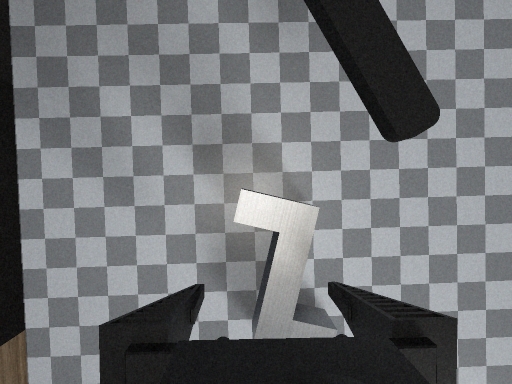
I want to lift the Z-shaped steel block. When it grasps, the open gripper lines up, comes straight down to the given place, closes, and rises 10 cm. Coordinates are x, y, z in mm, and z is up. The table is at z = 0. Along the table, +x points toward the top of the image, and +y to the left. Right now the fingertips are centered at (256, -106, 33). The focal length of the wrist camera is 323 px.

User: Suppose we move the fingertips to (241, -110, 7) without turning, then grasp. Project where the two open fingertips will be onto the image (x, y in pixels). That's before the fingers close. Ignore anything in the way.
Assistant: (217, 302) and (323, 300)

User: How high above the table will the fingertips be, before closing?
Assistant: 7 mm

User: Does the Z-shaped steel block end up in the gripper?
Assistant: Yes.

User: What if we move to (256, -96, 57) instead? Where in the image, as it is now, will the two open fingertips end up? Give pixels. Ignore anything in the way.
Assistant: (174, 308) and (318, 305)

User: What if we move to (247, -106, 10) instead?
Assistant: (210, 293) and (317, 291)
